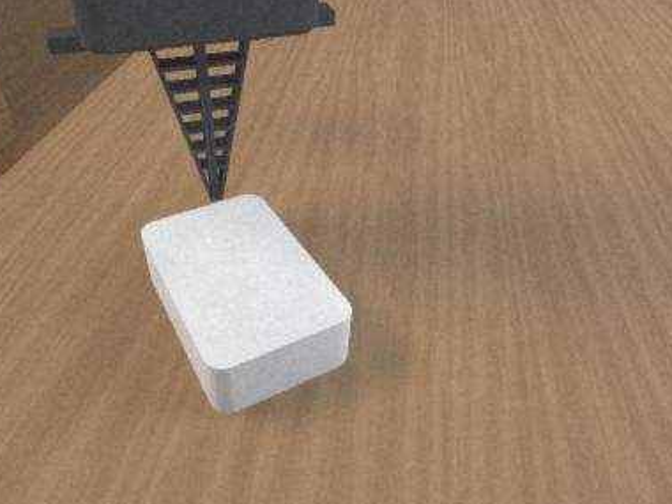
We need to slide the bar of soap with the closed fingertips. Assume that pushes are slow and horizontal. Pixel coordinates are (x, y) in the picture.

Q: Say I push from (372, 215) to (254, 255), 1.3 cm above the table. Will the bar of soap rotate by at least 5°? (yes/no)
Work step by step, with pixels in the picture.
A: In the picture, it goes mostly left.
The center of mass is at (239, 289).
The push's line passes above the center of mass.
Pushing left, above the center of mass, turns it counterclockwise.
Answer: yes
